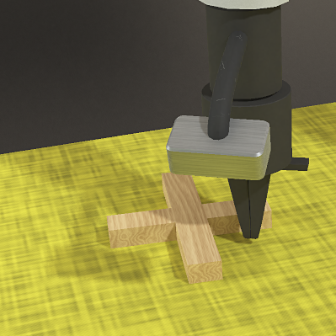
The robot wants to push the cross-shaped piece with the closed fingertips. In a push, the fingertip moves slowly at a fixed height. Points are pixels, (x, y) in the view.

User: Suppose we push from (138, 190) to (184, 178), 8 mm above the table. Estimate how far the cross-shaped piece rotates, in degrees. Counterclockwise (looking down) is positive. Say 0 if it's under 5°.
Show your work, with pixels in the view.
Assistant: In the view, it goes mostly right.
The center of mass is at (189, 221).
The push's line passes above the center of mass.
Pushing right, above the center of mass, turns it clockwise.
Answer: -15
